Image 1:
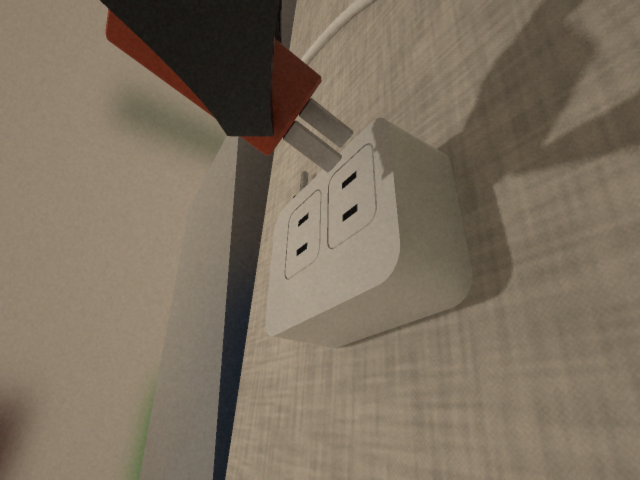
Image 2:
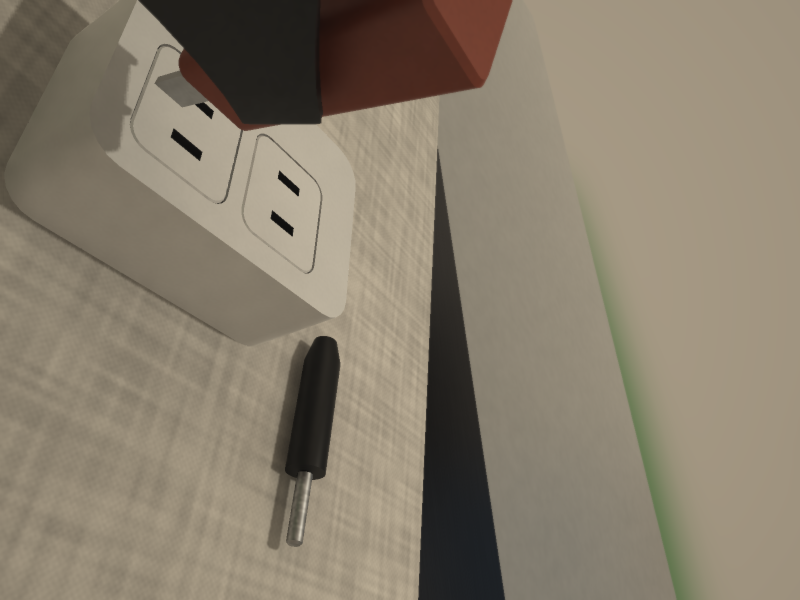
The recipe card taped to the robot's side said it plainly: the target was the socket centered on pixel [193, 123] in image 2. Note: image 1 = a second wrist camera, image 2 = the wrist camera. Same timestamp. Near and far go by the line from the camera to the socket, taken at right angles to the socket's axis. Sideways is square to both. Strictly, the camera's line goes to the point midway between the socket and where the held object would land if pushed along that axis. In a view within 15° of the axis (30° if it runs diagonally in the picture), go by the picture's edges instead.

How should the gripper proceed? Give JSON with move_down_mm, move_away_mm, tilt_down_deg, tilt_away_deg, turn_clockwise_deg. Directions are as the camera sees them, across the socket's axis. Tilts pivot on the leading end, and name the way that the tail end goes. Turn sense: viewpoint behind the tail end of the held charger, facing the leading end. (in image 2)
{"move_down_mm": 9.6, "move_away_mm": 7.5, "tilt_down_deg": -10, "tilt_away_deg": 18, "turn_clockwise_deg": 2}
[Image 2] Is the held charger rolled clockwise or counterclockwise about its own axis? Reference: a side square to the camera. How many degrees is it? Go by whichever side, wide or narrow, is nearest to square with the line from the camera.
Counterclockwise, 34.1 degrees
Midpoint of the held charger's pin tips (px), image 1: [341, 152]
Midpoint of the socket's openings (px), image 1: [349, 196]
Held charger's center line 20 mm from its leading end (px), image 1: [282, 106]
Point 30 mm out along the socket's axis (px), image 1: [262, 158]
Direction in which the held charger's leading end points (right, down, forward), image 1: [0.80, 0.56, 0.23]
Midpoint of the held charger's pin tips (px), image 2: [183, 65]
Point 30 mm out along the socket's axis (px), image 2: [304, 55]
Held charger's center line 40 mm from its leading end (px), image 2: [347, 15]
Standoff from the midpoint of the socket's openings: 11.6 mm
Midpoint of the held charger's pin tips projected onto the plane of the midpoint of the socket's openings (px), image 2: [142, 93]
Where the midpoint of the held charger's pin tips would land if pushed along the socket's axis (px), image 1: [373, 167]
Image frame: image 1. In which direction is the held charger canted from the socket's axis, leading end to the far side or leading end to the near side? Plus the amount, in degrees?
Near side, 17.0 degrees
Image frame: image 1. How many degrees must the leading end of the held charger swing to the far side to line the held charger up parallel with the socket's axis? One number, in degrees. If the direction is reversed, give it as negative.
17.0
